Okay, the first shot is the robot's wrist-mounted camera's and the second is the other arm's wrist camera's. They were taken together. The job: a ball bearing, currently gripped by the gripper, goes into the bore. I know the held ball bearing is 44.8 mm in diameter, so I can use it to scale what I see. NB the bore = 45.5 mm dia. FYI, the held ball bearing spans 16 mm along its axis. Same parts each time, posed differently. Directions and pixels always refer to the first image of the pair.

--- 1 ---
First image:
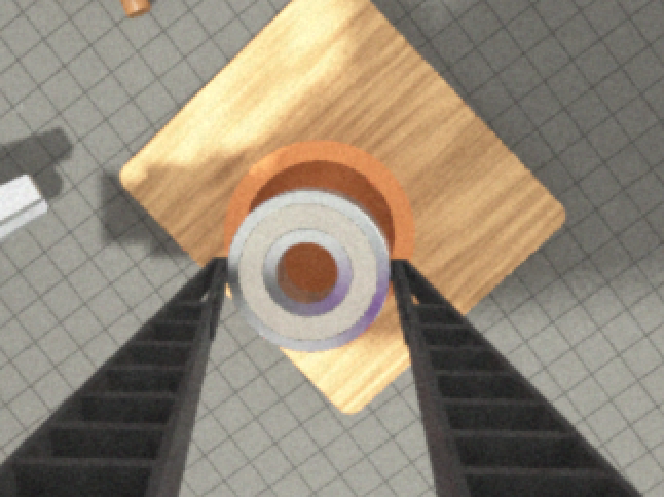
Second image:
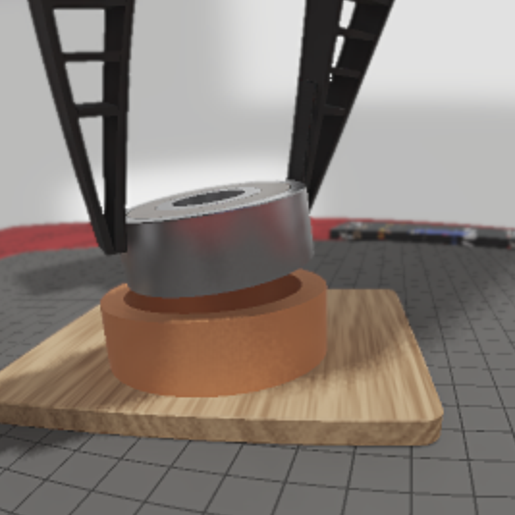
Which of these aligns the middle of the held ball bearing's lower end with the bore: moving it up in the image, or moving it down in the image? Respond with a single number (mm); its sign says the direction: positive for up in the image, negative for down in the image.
7.1

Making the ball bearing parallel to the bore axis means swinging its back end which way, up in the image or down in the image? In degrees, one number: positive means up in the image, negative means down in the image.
1.2

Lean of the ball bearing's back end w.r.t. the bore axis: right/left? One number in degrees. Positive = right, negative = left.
-7.0
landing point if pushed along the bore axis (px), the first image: x=313, y=259
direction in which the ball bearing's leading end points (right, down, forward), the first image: [0.15, -0.10, 0.98]

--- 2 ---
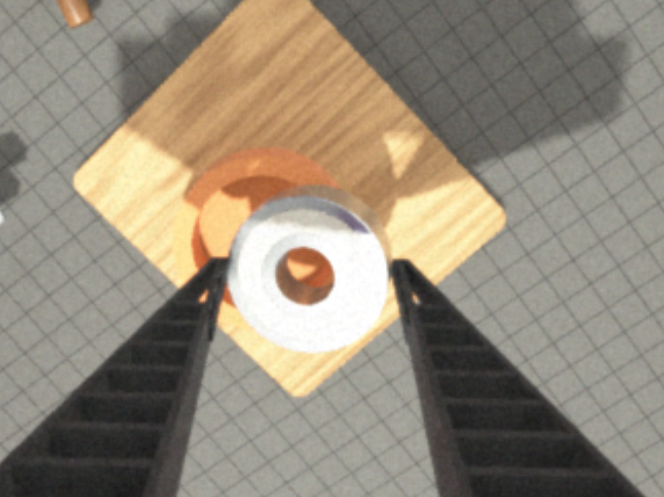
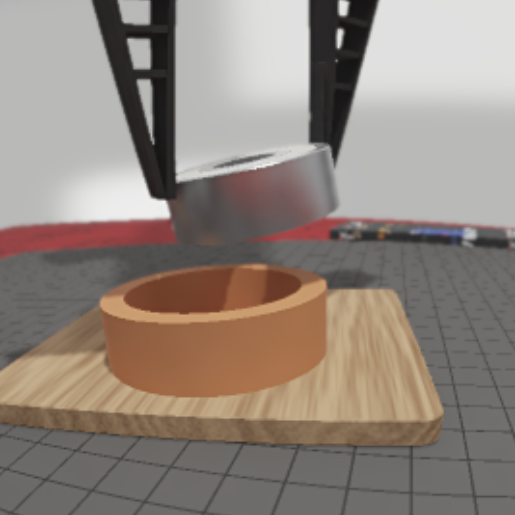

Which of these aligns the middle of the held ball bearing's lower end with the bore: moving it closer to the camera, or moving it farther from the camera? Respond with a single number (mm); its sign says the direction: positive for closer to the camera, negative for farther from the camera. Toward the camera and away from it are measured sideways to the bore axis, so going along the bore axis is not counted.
-2.7

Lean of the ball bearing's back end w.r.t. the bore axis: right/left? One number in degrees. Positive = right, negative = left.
-10.9
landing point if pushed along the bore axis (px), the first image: x=315, y=243
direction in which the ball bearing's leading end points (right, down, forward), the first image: [0.23, -0.24, 0.94]

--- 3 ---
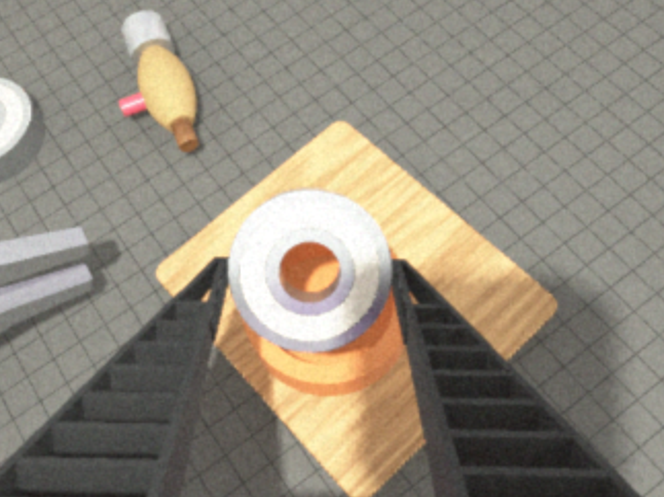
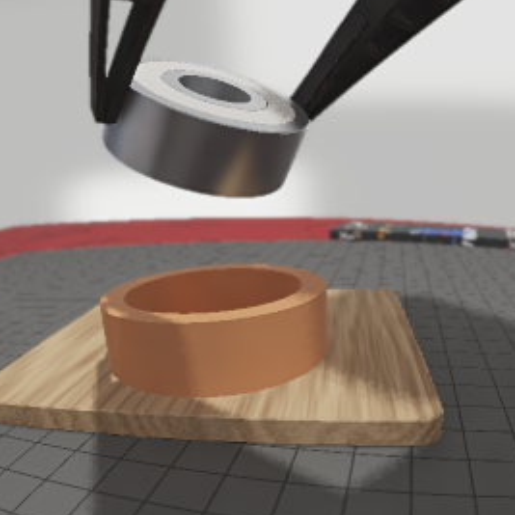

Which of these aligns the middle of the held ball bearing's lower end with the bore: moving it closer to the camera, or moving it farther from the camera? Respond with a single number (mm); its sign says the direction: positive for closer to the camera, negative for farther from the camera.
-1.9

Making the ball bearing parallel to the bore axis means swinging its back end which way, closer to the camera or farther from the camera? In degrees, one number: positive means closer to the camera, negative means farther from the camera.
-32.5
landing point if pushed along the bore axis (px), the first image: x=316, y=305
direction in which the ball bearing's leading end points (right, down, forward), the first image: [0.04, -0.09, 1.00]
